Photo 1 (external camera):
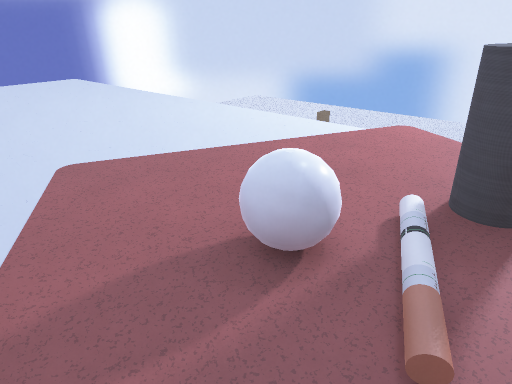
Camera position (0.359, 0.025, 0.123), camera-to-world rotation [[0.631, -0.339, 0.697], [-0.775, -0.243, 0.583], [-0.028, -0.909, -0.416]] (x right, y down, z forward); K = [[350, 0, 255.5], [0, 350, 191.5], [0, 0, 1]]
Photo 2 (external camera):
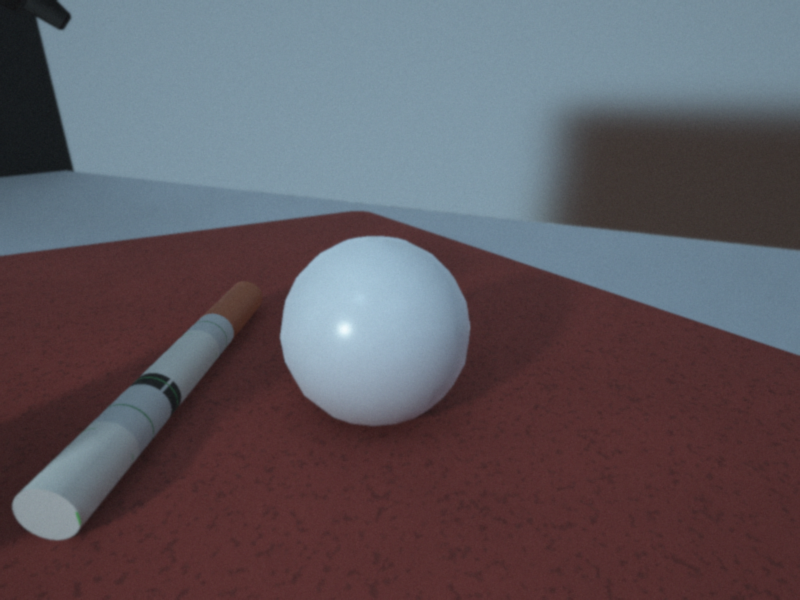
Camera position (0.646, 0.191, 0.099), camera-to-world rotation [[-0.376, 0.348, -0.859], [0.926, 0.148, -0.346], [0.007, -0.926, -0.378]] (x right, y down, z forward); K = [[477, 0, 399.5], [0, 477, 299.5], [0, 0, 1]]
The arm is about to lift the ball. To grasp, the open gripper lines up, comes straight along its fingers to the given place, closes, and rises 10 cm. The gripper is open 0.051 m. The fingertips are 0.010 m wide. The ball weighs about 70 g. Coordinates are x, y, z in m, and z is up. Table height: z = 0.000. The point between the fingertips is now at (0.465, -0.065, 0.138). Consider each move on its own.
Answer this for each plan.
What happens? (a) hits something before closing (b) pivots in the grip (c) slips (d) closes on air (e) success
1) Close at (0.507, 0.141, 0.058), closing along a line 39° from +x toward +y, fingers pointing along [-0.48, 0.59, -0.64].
c
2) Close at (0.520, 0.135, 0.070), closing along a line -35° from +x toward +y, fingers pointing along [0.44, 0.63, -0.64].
d
